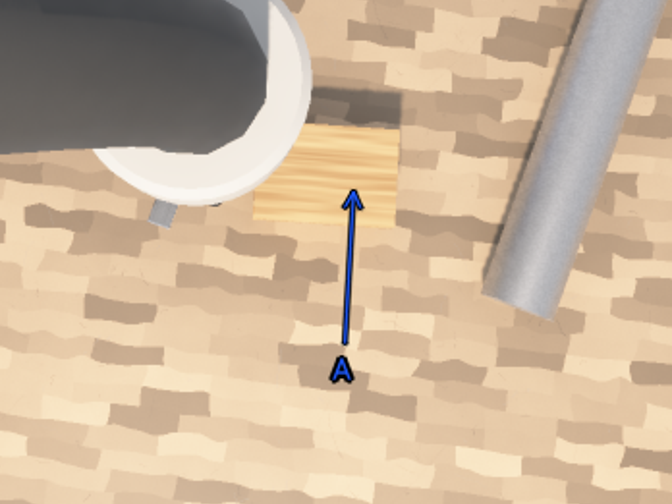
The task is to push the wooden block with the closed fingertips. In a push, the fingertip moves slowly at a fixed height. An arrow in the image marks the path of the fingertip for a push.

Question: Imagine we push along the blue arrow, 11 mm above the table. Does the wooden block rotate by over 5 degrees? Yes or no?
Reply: Yes
